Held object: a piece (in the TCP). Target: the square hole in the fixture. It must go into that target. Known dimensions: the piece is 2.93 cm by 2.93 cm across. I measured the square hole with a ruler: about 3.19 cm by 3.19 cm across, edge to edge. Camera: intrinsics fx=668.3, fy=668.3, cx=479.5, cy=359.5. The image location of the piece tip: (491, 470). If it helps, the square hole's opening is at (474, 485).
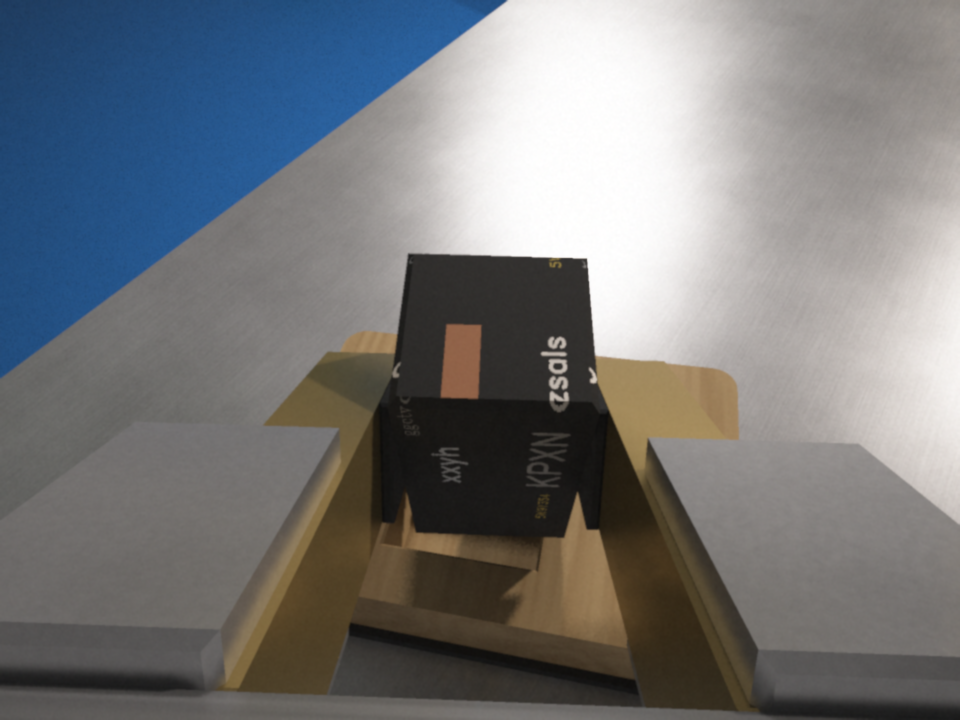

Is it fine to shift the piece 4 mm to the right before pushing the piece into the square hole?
No. That move goes the wrong way. Tilt the piece's upper end 4° to the left and 5° away from the viewer, pivoting on its tip. Turn it 10° clockwise, as seen from its upper end. Move the piece 4 mm to the left. Then push it straight in.
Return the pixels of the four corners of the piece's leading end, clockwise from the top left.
(433, 413), (553, 416), (557, 534), (422, 529)
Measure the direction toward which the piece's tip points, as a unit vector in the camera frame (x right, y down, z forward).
[0.00, 0.57, 0.82]
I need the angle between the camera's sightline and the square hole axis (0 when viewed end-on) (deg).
29°
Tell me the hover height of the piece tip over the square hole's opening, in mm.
5 mm
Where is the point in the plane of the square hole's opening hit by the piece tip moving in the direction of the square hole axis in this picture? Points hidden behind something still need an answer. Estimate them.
(493, 481)
